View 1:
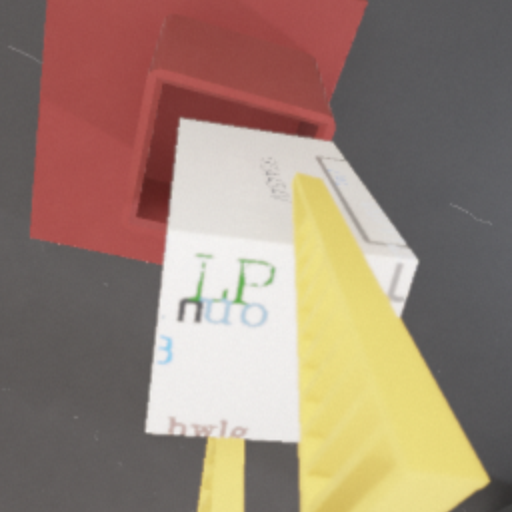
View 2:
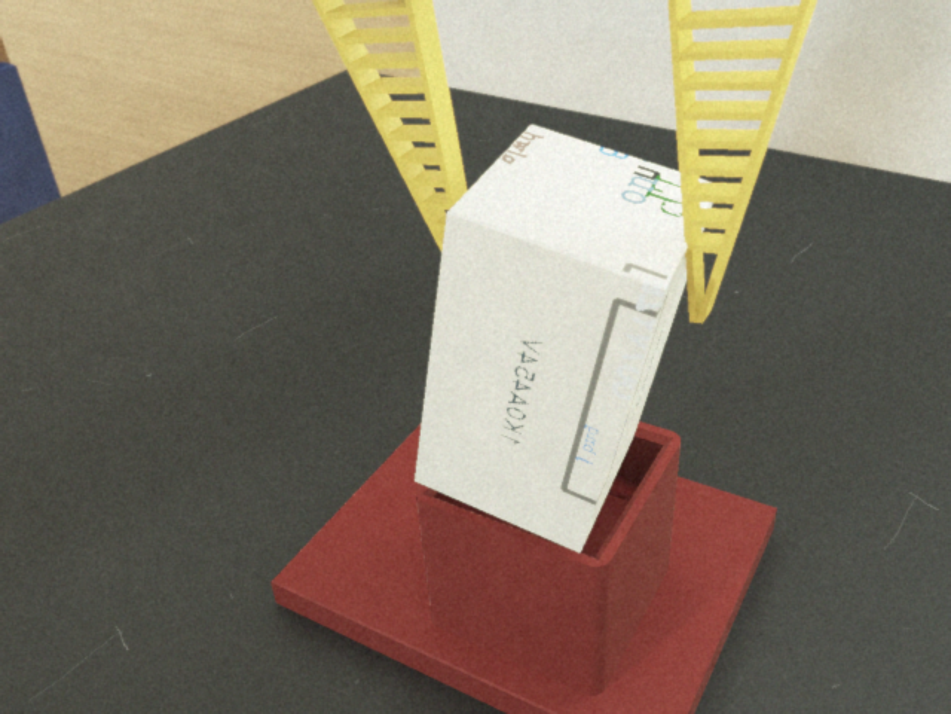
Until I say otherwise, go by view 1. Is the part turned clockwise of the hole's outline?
No.
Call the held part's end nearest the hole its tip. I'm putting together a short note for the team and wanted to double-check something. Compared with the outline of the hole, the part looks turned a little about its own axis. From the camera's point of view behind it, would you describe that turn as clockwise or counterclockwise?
Counterclockwise
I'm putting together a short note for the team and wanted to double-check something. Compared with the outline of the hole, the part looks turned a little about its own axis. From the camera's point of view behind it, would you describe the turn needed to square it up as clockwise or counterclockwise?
Clockwise
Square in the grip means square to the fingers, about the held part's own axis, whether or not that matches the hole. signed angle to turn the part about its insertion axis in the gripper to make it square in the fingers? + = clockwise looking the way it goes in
+6°
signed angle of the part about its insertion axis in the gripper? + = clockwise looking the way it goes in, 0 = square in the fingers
-6°
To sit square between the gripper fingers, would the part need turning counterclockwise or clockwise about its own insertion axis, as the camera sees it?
Clockwise
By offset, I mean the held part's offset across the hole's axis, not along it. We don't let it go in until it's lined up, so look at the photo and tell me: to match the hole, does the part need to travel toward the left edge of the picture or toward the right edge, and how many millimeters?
Toward the left edge, 7.2 mm
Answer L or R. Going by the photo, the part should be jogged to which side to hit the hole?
L
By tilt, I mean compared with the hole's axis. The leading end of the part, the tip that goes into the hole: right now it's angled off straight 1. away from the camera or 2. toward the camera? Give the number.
1
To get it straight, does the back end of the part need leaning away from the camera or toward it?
Away from the camera
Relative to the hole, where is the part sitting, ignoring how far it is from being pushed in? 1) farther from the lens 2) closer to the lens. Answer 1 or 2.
1
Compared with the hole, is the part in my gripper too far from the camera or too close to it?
It's too far from the camera.
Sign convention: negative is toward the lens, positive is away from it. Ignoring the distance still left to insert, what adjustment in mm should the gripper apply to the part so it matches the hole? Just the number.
-4.8
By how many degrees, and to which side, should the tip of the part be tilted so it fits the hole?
3° to the right
